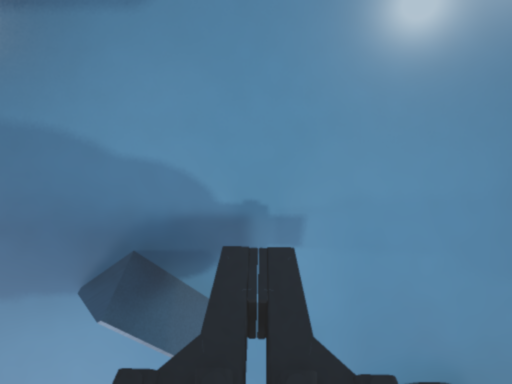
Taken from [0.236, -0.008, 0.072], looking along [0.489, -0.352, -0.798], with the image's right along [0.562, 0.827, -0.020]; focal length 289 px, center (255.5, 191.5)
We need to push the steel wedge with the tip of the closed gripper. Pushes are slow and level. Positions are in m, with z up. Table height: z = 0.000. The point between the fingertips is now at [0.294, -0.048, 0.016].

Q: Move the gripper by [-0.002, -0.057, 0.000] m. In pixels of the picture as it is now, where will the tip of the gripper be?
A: [126, 319]

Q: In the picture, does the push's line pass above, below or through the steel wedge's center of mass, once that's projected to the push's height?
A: Above it

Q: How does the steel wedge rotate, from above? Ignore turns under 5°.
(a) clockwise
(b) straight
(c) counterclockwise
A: c

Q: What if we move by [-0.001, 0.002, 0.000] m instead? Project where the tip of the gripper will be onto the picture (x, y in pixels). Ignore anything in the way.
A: [262, 263]

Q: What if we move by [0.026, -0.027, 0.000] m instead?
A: [237, 329]
